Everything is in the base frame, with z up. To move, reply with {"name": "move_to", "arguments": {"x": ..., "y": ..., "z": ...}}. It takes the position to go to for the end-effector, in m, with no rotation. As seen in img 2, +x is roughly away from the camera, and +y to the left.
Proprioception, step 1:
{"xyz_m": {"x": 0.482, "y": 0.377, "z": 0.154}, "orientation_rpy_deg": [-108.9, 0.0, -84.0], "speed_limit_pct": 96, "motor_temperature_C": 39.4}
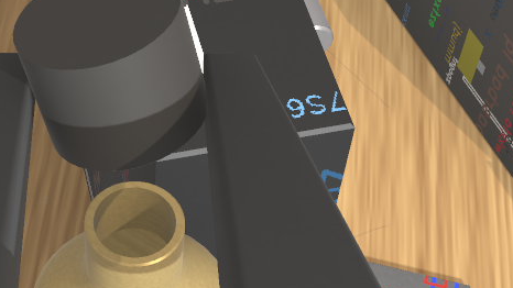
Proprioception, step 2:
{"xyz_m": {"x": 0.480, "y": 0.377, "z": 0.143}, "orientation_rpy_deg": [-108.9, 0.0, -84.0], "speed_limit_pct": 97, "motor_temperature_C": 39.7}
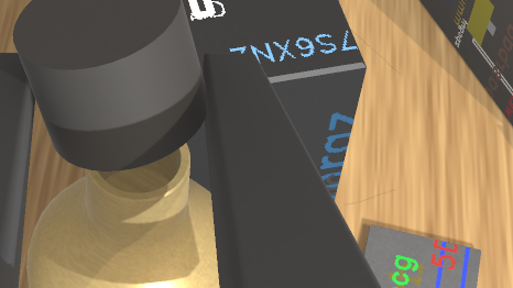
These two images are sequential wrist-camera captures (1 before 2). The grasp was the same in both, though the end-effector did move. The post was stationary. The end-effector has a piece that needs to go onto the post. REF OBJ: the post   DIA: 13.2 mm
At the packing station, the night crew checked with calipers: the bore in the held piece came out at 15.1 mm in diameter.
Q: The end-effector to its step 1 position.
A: {"name": "move_to", "arguments": {"x": 0.482, "y": 0.377, "z": 0.154}}

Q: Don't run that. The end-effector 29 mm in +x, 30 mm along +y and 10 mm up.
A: {"name": "move_to", "arguments": {"x": 0.509, "y": 0.407, "z": 0.153}}
